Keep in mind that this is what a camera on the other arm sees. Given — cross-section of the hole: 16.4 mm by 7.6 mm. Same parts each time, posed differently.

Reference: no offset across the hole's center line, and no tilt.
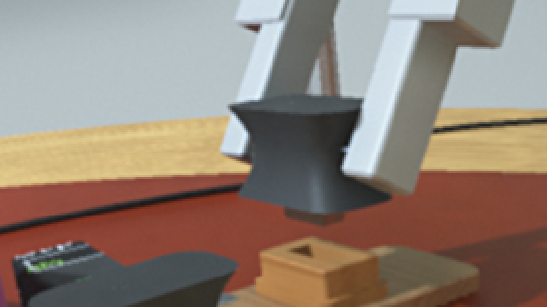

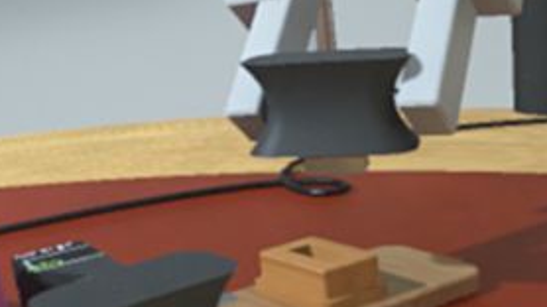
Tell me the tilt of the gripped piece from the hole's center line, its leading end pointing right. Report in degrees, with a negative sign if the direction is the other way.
0

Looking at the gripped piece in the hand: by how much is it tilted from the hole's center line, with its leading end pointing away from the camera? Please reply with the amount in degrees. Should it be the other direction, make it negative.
2

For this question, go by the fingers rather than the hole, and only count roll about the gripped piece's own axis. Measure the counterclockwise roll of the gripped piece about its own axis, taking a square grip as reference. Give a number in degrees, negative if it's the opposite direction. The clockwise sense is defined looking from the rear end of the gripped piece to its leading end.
17

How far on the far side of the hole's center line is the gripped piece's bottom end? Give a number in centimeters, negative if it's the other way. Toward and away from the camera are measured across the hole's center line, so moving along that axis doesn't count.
0.5

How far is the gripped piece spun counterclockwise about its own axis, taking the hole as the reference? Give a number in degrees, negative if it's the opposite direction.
40

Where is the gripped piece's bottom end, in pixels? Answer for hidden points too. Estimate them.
(337, 170)

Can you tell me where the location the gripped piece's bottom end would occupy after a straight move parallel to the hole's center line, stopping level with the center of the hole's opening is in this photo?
(343, 245)

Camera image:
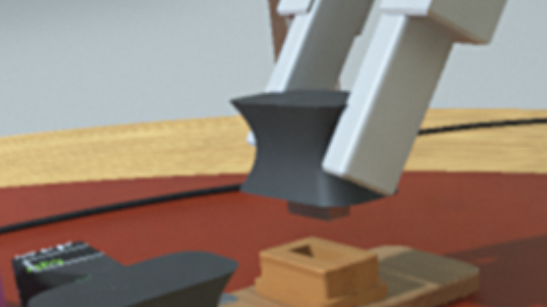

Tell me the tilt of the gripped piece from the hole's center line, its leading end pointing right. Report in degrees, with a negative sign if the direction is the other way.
0

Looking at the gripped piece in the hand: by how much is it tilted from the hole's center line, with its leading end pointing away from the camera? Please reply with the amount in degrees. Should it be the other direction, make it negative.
0

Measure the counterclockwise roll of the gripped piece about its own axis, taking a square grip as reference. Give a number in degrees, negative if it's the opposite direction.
18

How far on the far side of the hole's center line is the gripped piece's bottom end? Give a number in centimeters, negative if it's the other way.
-0.2

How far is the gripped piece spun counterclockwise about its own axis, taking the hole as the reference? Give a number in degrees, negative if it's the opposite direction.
3

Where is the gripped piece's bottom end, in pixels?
(318, 214)

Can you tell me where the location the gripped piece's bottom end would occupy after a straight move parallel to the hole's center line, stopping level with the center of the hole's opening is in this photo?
(322, 253)

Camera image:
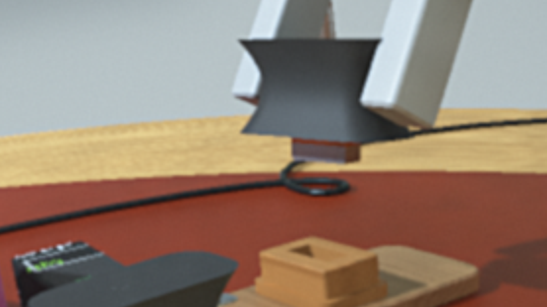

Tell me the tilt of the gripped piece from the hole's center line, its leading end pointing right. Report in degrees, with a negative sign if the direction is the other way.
-5

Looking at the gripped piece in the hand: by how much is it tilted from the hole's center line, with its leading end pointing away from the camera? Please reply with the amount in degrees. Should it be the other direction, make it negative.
-3

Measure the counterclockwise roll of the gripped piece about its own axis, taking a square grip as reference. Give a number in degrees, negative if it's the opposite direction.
15

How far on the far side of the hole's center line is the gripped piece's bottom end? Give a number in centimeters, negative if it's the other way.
-0.6

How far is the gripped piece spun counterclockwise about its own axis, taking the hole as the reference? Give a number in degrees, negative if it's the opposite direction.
15

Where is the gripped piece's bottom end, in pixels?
(326, 160)

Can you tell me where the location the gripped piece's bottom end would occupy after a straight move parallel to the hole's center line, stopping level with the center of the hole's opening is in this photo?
(334, 257)
